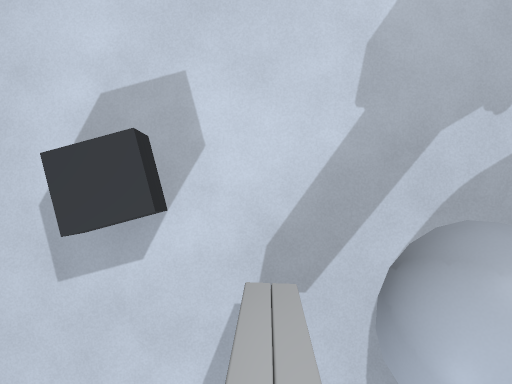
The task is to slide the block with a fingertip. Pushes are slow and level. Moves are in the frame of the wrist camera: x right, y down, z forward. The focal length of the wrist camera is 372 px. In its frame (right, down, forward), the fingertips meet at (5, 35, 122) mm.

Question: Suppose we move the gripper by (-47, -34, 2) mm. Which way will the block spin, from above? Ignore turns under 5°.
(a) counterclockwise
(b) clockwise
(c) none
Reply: a
